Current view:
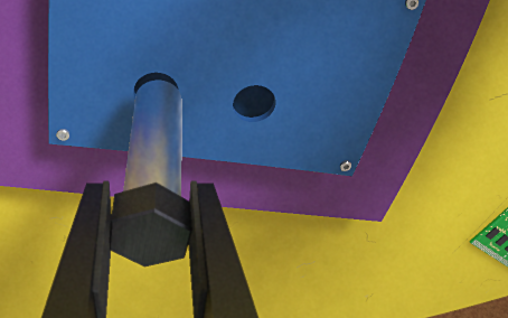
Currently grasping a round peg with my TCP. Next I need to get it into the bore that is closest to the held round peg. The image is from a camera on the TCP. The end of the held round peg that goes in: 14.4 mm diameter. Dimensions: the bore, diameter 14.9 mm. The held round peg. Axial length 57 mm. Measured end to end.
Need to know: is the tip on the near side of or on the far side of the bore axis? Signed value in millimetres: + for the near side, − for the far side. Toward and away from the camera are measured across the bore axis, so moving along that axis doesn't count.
3.3
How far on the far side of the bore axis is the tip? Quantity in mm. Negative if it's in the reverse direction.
-3.3
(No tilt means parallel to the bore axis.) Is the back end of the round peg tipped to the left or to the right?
left
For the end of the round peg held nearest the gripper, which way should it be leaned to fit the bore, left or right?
right
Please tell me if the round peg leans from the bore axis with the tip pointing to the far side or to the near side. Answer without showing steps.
Near side
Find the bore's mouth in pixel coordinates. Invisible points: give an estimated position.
(156, 92)
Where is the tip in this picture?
(158, 99)
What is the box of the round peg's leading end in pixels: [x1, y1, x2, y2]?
[135, 80, 181, 118]
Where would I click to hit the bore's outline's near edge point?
(156, 72)
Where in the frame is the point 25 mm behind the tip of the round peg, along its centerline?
(155, 151)
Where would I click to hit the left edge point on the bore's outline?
(133, 91)
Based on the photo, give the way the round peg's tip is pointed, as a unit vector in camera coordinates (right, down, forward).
[0.05, -0.71, 0.70]
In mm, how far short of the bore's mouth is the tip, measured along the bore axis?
10.3 mm
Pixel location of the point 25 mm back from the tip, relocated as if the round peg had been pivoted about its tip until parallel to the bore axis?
(158, 148)
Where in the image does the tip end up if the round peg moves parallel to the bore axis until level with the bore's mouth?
(158, 83)
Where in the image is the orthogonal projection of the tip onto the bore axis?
(155, 108)
